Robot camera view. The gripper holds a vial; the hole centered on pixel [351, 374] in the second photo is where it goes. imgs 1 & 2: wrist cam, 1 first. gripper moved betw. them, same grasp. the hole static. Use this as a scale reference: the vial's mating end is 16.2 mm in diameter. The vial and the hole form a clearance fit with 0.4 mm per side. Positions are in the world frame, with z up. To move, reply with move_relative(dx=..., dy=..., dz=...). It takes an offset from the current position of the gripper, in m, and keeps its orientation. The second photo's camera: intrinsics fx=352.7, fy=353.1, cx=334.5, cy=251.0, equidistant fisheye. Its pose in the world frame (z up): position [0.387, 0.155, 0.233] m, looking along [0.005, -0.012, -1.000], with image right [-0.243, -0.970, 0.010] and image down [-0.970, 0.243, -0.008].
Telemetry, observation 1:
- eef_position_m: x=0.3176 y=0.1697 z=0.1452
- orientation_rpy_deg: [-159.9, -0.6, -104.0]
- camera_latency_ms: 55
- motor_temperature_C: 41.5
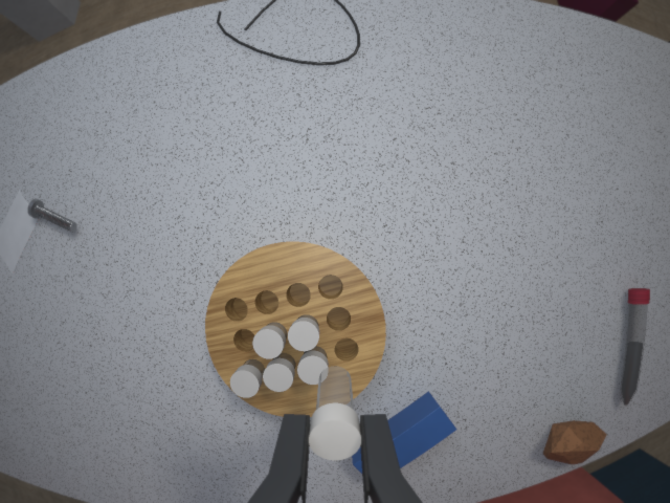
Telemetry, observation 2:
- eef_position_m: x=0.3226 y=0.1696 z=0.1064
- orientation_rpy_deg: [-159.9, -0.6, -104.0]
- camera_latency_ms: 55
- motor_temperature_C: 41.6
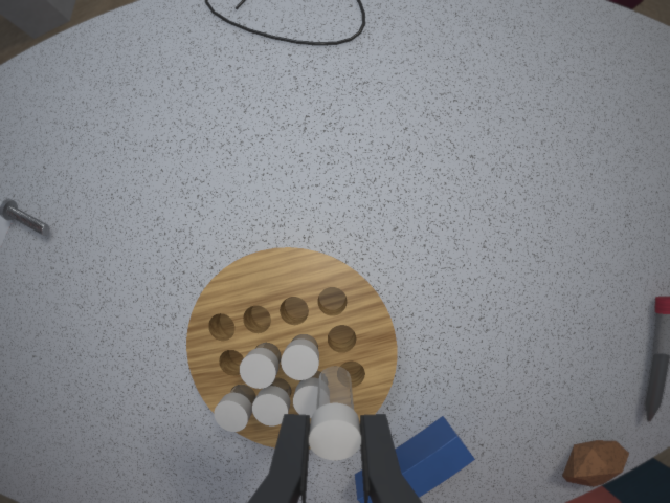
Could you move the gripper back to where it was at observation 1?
move_relative(dx=-0.0050, dy=0.0001, dz=0.0388)
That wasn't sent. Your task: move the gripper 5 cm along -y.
move_relative(dx=0.0000, dy=-0.0500, dz=0.0000)
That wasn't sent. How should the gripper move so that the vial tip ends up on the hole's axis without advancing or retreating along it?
move_relative(dx=-0.0114, dy=-0.0074, dz=0.0000)
